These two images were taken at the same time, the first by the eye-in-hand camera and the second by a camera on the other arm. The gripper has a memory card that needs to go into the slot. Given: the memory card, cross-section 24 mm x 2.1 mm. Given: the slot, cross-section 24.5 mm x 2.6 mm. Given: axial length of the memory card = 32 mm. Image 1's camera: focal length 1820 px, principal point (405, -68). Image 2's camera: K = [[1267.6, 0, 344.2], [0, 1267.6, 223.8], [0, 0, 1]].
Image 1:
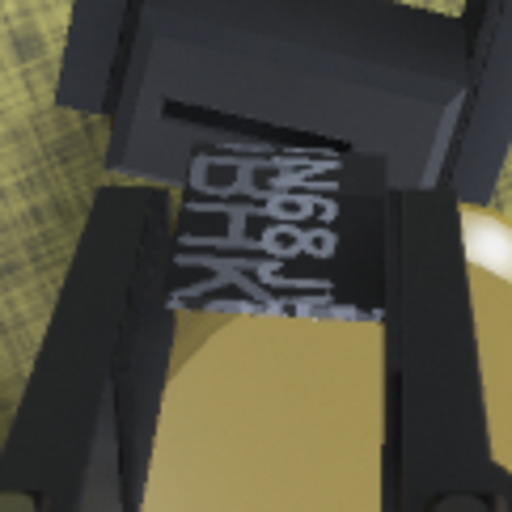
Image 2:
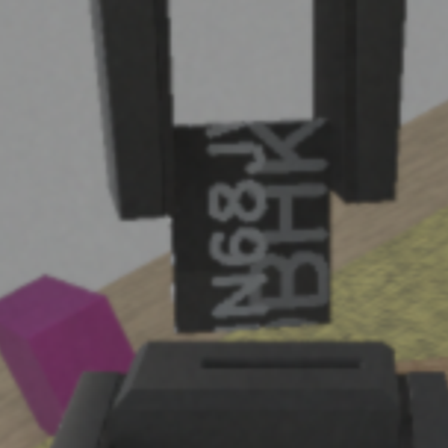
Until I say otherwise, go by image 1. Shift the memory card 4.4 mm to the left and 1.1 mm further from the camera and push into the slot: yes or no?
No. Twist the memory card 11° clockwise, as seen from its rear end. Then make that move, and push it straight in.
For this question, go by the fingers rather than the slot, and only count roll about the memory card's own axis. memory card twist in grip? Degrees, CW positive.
+4°
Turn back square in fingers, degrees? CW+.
-4°
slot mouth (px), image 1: (257, 131)
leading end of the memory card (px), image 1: (289, 154)
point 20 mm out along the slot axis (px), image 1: (244, 217)
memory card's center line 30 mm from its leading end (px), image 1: (274, 297)
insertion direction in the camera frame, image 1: [0.00, -0.41, 0.91]
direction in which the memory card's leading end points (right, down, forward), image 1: [0.00, -0.41, 0.91]
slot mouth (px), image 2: (282, 363)
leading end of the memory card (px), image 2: (253, 327)
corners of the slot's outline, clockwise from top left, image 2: (204, 360), (361, 360), (361, 366), (203, 366)
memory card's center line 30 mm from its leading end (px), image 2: (249, 135)
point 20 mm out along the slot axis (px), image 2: (280, 240)
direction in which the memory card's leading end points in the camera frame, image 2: [0.00, 0.96, 0.28]
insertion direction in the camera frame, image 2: [0.00, 0.96, 0.28]
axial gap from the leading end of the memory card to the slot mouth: 6.6 mm
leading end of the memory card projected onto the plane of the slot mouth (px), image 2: (254, 367)
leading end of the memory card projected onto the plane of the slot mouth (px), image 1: (292, 127)
